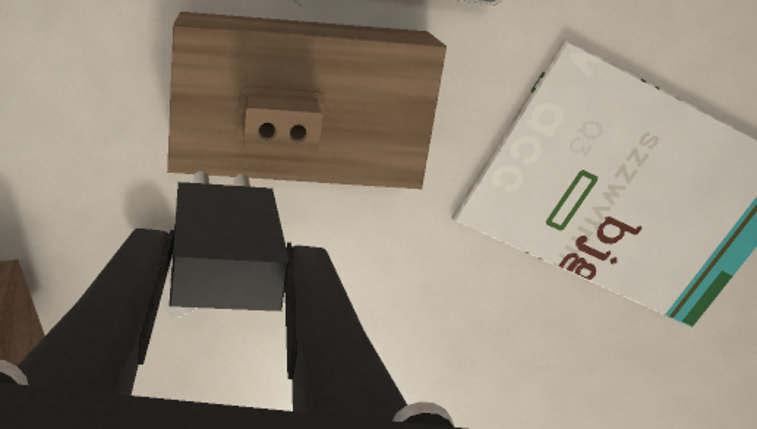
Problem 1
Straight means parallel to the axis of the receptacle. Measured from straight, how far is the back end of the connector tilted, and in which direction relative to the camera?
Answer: 1.8°, away from the camera
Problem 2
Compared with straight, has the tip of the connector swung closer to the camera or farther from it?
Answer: closer
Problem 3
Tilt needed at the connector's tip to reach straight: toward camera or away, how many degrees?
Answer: Away, 1.8°
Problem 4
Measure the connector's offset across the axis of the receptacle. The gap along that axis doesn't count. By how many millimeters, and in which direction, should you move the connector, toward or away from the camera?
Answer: 5.0 mm away from the camera
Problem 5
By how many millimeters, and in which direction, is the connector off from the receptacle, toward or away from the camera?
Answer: 5.0 mm toward the camera
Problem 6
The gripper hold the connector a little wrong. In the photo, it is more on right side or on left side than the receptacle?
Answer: Left side
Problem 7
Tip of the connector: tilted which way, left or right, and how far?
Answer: 3.5° to the left
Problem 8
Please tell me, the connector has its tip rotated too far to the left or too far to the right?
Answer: Too far to the left.
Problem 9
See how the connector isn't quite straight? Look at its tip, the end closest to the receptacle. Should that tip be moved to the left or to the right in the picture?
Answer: Right
